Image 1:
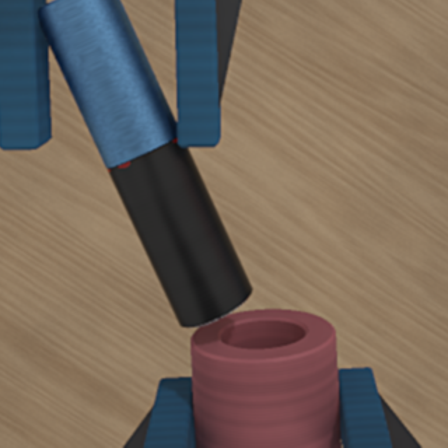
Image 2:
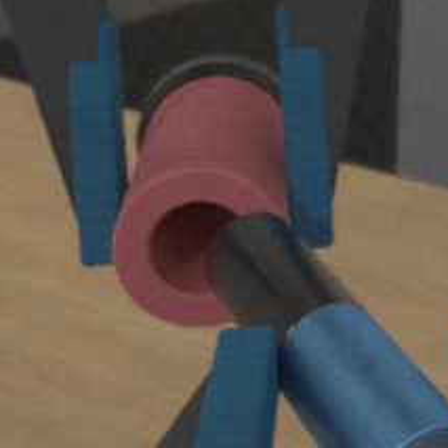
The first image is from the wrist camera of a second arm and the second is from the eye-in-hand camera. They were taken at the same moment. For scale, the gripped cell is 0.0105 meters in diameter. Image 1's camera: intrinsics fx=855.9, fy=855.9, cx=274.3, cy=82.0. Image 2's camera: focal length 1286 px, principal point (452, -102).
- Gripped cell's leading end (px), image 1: (217, 308)
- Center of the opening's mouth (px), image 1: (262, 332)
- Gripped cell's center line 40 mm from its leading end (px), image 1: (86, 25)
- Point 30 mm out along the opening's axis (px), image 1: (251, 102)
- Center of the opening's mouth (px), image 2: (199, 250)
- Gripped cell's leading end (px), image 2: (250, 257)
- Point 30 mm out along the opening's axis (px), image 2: (169, 411)
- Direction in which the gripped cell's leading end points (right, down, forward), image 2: [-0.46, -0.17, 0.87]
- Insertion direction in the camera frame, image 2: [-0.10, -0.20, 0.97]
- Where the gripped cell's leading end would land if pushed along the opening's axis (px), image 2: (252, 241)
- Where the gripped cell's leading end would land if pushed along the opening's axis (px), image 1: (218, 335)
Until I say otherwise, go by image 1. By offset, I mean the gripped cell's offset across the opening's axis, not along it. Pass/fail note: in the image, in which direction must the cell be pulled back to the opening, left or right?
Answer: Right
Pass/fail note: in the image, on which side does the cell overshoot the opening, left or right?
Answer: Left
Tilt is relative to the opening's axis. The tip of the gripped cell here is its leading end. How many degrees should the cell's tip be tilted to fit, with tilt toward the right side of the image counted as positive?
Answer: -21°
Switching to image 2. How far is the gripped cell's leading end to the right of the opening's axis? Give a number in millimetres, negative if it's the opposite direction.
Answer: 5.5
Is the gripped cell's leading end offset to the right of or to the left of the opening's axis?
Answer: Right
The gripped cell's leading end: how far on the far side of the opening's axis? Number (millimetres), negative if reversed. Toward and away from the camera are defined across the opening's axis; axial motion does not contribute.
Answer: -1.6
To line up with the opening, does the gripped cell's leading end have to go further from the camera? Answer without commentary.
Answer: Yes
